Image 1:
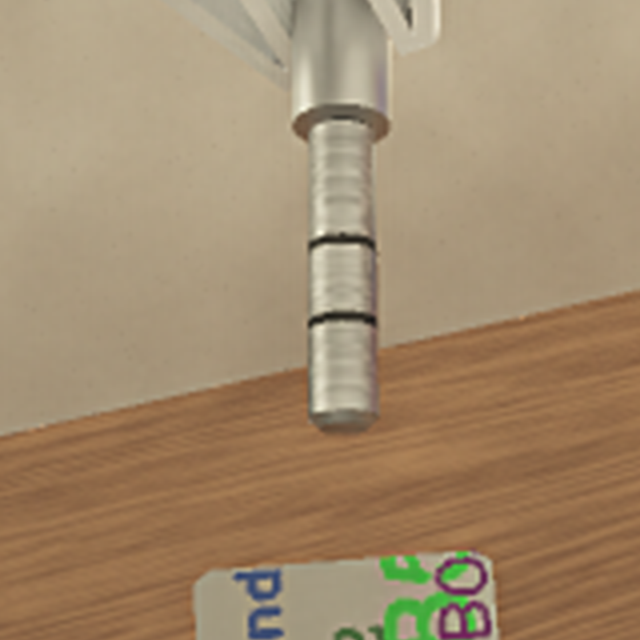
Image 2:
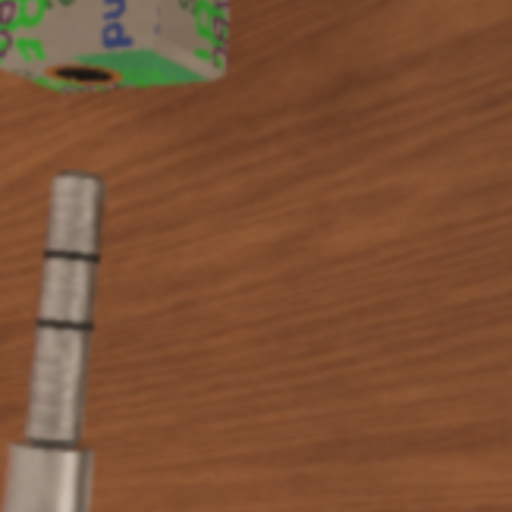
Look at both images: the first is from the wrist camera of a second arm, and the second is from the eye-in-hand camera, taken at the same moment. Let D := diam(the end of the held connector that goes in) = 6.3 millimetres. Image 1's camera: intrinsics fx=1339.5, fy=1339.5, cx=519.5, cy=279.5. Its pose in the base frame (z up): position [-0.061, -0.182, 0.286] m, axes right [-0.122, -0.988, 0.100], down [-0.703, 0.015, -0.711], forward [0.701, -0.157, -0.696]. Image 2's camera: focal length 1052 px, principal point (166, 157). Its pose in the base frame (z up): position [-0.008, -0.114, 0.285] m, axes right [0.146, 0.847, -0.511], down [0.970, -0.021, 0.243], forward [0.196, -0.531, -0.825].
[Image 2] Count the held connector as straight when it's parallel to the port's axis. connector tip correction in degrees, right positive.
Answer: -2

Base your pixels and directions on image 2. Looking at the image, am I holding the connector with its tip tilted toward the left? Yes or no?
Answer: No

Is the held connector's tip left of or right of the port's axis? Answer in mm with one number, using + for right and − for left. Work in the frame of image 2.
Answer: 0.4

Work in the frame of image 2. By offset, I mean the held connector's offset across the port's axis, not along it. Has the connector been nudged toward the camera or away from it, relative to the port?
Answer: Toward it

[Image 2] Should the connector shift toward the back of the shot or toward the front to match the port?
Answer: Toward the back

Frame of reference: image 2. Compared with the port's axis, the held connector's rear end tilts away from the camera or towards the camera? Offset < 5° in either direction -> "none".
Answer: none
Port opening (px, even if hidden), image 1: (378, 571)
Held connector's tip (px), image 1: (343, 428)
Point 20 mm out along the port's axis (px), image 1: (366, 354)
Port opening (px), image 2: (83, 74)
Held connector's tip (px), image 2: (80, 173)
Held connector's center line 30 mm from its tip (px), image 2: (52, 445)
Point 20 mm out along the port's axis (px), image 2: (71, 243)
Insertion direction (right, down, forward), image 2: [0.06, -0.98, 0.17]
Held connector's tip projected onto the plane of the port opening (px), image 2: (88, 67)
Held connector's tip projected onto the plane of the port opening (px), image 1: (350, 568)

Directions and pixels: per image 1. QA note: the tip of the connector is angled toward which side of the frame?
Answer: Left

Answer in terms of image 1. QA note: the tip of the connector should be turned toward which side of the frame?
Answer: Right
